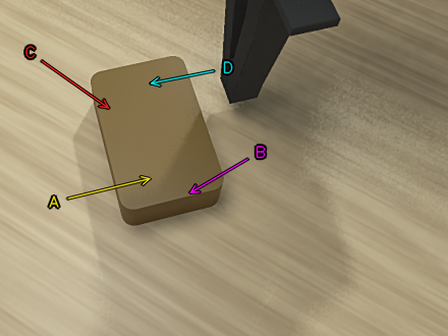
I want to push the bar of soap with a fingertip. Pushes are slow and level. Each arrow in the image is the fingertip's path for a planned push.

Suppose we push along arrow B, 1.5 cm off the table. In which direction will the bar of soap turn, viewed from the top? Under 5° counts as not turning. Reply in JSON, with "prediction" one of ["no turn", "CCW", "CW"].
{"prediction": "CW"}
